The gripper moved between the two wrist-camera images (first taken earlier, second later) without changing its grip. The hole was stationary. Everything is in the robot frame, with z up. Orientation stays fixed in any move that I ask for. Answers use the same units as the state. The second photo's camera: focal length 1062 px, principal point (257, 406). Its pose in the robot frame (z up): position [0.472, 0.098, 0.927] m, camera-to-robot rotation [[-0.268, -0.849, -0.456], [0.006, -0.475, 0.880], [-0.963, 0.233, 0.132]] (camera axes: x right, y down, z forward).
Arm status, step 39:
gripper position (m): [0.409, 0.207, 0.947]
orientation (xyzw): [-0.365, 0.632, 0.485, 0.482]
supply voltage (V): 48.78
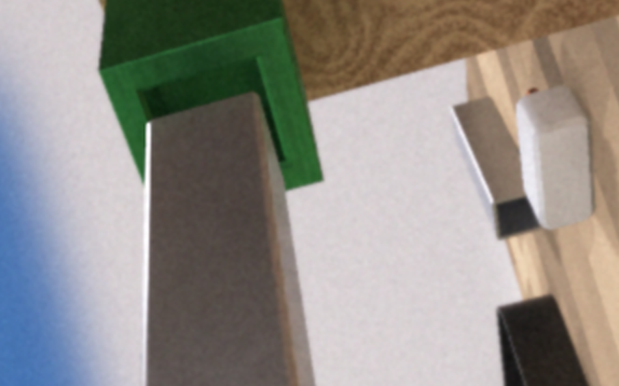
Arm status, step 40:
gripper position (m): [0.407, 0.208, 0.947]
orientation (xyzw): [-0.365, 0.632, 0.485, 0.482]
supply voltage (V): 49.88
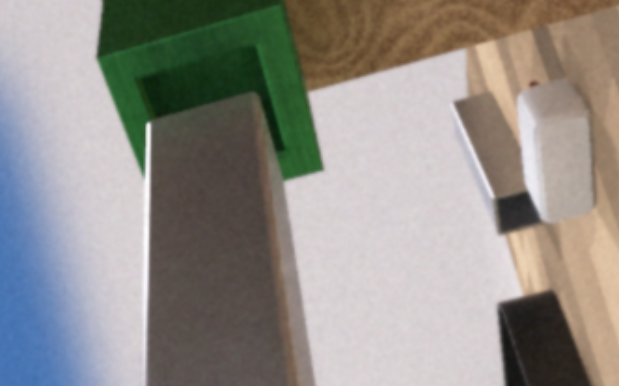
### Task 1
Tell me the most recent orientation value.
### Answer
[-0.365, 0.632, 0.485, 0.482]
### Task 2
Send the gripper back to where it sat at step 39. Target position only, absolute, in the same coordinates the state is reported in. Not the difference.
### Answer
[0.409, 0.207, 0.947]
